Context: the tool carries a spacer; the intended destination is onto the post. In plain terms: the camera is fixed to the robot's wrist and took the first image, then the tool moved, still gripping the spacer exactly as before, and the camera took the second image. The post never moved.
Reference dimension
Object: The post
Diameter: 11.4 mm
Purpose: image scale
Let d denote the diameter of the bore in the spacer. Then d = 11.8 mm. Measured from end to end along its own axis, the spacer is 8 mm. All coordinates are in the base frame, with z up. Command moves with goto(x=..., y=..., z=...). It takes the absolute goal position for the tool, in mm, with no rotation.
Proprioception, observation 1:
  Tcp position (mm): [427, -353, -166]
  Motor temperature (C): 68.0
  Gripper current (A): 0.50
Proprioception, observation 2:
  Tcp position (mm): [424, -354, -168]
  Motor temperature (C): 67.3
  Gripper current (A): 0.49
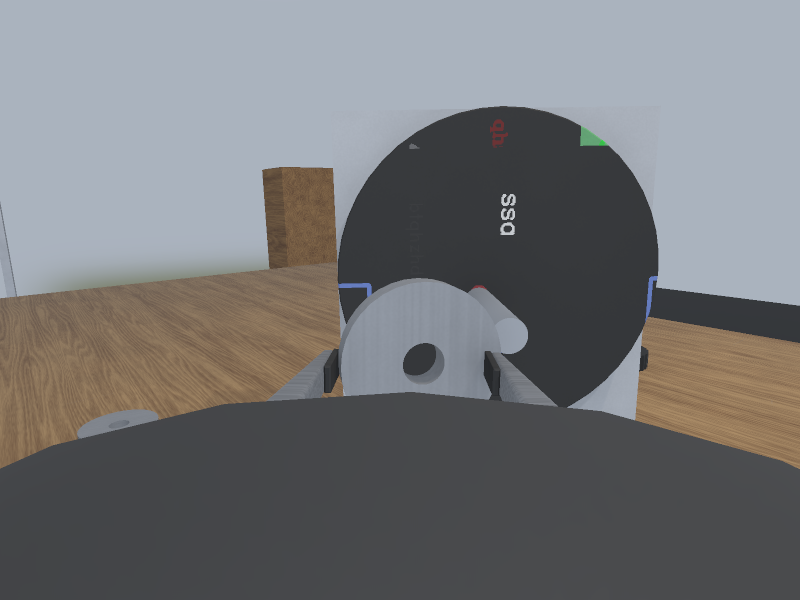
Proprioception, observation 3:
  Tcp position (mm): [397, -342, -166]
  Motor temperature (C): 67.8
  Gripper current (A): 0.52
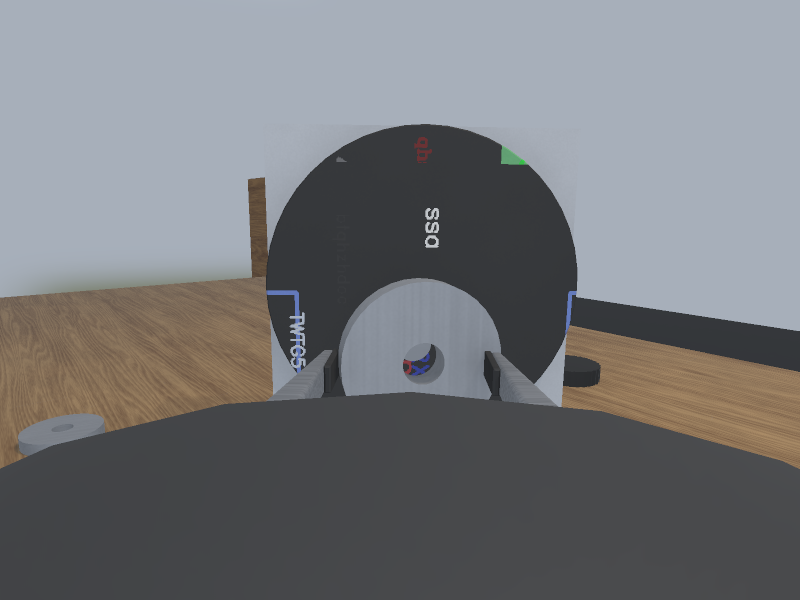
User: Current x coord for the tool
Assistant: 397
